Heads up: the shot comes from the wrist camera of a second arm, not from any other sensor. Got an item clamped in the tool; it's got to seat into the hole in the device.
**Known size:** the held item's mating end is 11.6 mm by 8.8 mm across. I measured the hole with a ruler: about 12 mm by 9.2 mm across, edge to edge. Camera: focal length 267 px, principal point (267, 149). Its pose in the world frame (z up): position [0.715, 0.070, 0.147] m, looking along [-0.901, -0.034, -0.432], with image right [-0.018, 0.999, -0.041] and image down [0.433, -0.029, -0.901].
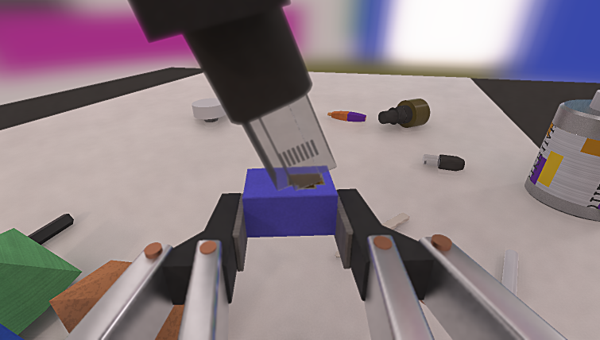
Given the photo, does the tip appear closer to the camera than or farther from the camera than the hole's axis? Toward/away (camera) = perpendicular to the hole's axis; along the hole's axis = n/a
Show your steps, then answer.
Tip at (304, 171), hole at (305, 179)
Gap along the axis ≈ 26.6 mm
Pushed straight in, it lands at (304, 268)
Its miss has a component of 85.0 px closer to the camera
Scale that way ≈ 2.18 px/mm
Offset = 85.0 / 2.18 = 39.0 mm
=> closer

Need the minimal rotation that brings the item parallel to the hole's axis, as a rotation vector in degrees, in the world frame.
[-22, 1, 0]

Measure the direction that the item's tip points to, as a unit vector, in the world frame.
[0.02, 0.39, -0.92]

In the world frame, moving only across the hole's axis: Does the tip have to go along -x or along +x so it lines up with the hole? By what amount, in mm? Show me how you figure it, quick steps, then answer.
Move right ≈ 0.2 mm, along [0.11, 0.99, 0.01]
Move farther from the camera ≈ 39.0 mm, along [-0.99, 0.11, 0.00]
x: 0.2 × 0.11 + 39.0 × -0.99 = -38.6 mm
=> -x, 38.6 mm
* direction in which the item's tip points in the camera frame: [0.43, 0.82, 0.37]
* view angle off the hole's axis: 58 degrees
